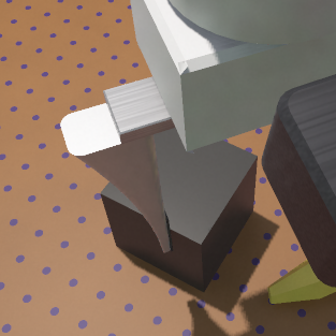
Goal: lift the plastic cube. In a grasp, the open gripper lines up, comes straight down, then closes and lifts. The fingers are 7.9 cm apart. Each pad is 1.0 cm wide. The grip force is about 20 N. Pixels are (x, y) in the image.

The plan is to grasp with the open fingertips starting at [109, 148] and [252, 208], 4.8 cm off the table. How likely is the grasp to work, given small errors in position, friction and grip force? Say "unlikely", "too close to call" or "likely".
likely
